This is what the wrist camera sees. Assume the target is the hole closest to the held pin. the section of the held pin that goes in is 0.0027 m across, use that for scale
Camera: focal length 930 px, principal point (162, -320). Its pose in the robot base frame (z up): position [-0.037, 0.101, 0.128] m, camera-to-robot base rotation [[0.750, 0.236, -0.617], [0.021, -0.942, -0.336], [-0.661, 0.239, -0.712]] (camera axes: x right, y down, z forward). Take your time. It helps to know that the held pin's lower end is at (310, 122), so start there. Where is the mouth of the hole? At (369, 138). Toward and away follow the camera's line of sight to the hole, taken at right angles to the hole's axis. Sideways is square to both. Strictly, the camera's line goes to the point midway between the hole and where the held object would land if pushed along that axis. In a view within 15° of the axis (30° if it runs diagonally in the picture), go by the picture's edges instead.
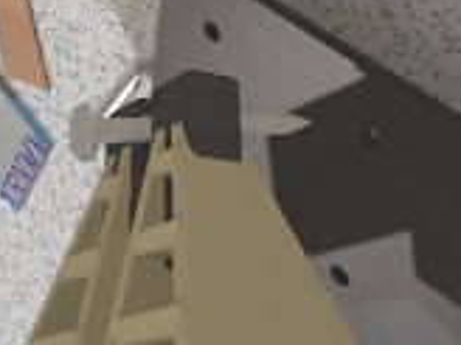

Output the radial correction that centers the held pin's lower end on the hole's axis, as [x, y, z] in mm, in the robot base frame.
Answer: [5.4, -4.4, 0.0]

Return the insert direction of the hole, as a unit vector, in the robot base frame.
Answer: [0.00, 0.00, -1.00]

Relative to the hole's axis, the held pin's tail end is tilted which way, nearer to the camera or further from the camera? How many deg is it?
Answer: 3 degrees nearer

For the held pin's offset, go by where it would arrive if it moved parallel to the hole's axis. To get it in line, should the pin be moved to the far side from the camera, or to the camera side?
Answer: To the far side from the camera, 2 mm.

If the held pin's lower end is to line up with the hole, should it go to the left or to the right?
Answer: Right
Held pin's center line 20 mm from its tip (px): (175, 127)
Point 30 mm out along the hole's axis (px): (237, 293)
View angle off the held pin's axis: 57 degrees
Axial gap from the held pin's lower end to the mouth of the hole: 7 mm
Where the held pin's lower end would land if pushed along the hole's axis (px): (337, 93)
